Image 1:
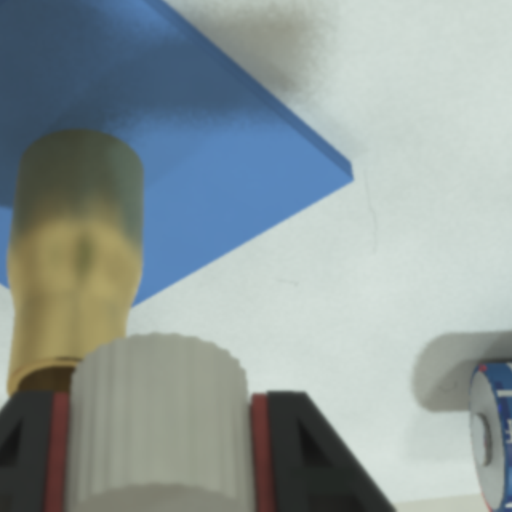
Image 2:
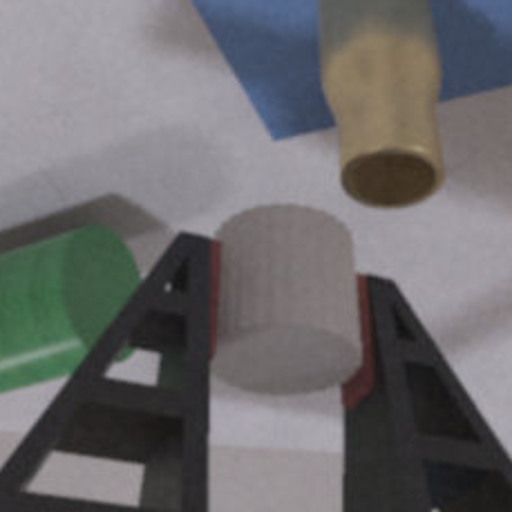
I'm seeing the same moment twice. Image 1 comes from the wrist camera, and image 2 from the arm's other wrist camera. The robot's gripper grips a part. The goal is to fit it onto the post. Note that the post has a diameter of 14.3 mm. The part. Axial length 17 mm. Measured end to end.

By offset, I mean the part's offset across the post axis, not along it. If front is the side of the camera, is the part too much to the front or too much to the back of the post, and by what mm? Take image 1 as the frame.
Too much to the front, 12.1 mm.
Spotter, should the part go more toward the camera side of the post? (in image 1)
No
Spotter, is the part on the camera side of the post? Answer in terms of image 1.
Yes
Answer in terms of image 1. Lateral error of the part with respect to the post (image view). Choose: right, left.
Right
